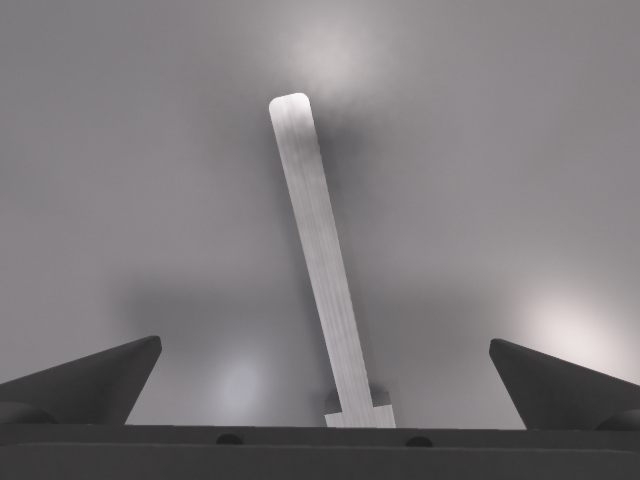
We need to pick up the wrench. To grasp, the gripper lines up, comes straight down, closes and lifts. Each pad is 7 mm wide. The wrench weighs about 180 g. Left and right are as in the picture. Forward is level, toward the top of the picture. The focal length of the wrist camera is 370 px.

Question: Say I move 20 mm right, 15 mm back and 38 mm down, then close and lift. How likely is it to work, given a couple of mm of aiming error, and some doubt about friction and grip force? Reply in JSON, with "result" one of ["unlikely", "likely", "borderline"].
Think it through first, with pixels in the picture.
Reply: Open fingertips: (249, 322) and (493, 324)
Their height above the table: 5 mm
Way in: clear.
The fingers overlap it by 3 mm from their tips.
Width at the pads: 14 mm
Once gripped, the pads press on it about 10° from head-on.
Weight: about 180 g
Center of mass: (338, 321), 0 mm horizontally from the middle of where it's gripped
The pads can hold that.
Answer: {"result": "likely"}
